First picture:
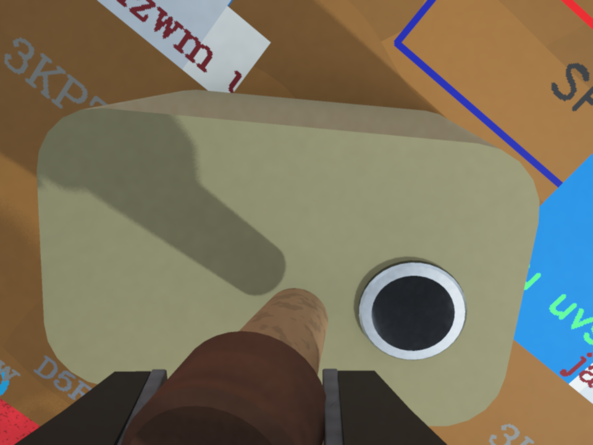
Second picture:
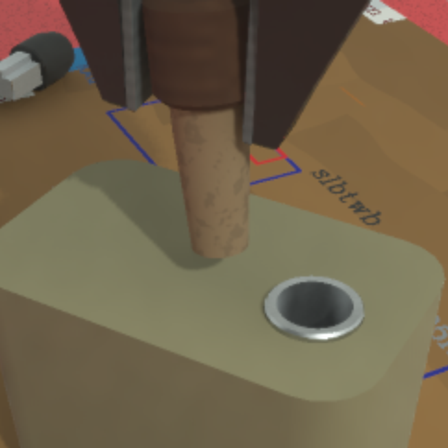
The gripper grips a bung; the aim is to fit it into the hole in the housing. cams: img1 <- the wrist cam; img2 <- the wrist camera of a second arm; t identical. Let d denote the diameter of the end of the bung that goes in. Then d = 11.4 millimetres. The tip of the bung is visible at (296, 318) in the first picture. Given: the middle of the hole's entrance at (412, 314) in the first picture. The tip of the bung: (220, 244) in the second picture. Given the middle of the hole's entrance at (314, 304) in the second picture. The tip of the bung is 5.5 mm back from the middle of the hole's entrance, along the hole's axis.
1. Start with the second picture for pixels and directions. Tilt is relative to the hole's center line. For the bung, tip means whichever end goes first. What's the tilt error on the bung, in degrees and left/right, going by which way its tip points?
4° right
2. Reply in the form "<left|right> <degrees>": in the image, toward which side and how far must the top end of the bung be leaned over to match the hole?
right 4
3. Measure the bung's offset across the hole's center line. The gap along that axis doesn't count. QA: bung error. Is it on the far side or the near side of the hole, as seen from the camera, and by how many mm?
Far side, 7.3 mm
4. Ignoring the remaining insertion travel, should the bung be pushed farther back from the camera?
No.
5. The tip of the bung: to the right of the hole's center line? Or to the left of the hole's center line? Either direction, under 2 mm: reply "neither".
left
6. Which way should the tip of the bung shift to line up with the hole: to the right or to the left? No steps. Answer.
right
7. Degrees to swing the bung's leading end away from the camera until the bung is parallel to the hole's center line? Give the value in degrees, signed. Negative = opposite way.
7
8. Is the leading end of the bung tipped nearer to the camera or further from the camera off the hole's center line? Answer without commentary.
nearer
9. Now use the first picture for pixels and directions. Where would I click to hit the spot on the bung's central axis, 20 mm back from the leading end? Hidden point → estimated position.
(260, 385)
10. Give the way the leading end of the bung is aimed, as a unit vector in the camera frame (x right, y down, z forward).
[0.19, -0.20, 0.96]
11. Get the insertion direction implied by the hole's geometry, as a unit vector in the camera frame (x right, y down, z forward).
[0.08, -0.28, 0.96]
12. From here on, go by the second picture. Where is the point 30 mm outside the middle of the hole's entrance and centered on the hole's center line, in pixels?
(331, 122)
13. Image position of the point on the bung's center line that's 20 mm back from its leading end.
(210, 117)
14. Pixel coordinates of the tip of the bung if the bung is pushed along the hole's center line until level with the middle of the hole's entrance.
(220, 273)
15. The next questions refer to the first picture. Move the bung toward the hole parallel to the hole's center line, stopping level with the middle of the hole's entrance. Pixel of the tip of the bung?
(299, 302)
